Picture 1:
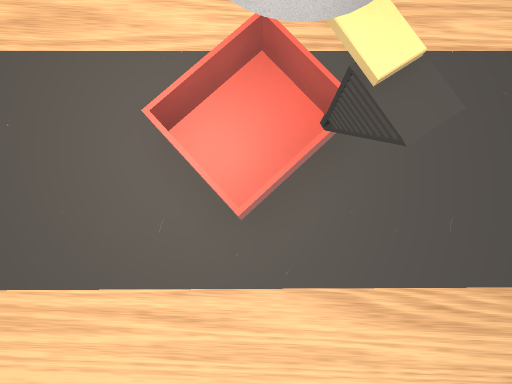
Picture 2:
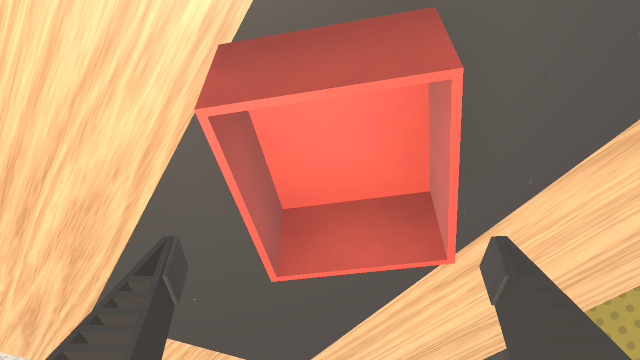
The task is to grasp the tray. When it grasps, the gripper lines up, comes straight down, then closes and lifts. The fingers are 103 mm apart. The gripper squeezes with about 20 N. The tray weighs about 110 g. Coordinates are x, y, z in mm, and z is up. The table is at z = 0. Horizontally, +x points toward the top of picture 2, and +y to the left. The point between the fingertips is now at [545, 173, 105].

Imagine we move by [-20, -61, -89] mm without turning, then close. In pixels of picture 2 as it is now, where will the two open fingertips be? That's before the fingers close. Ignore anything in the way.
[348, 139] and [546, 139]

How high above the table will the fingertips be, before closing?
17 mm

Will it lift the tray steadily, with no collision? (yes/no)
yes
